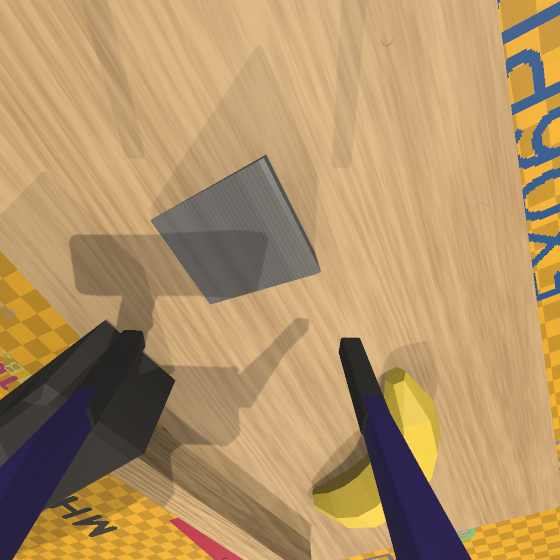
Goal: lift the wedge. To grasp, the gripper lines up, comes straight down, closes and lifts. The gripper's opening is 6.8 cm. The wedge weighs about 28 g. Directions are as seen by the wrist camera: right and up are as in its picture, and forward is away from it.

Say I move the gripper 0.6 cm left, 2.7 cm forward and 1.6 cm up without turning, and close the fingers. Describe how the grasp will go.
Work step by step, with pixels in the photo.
Open fingertips: [159, 289] and [313, 295]
Their height above the table: 0.7 cm
Way in: clear.
The fingers overlap it by 0.4 cm from their tips.
They meet a corner or a slope.
That's too steep for friction to hold.
Answer: It slips out of the fingers as they lift.

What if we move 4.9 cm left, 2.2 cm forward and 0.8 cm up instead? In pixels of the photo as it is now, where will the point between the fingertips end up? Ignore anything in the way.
[133, 311]

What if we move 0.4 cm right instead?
[254, 341]
